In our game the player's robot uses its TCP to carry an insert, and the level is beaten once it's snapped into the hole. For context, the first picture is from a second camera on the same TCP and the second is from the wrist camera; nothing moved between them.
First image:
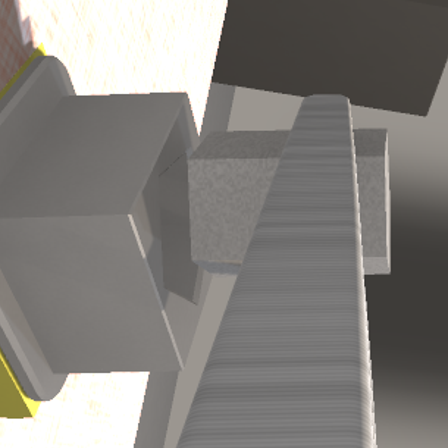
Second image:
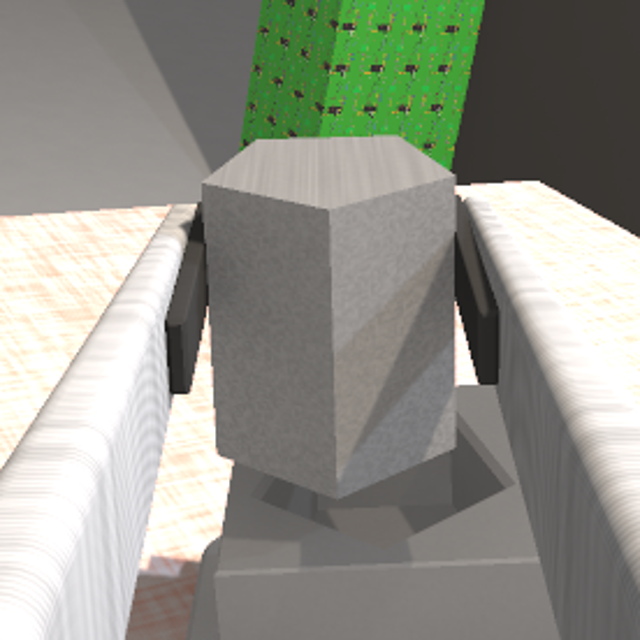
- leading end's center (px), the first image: (207, 206)
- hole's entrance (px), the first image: (186, 227)
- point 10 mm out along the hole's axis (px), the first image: (234, 226)
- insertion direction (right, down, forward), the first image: [-1.00, 0.03, 0.03]
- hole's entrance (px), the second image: (381, 466)
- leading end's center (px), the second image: (335, 431)
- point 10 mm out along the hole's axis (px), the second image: (377, 397)
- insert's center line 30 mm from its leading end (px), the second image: (329, 211)
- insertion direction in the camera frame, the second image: [0.06, 0.95, 0.30]
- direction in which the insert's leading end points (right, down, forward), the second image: [0.02, 0.96, 0.27]
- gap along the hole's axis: 5.6 mm
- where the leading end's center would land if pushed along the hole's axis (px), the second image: (338, 470)
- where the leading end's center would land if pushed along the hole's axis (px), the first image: (179, 207)
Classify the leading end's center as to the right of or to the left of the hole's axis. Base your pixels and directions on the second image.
left
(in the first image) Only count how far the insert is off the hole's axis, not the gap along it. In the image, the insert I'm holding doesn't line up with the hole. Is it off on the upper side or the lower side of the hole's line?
upper
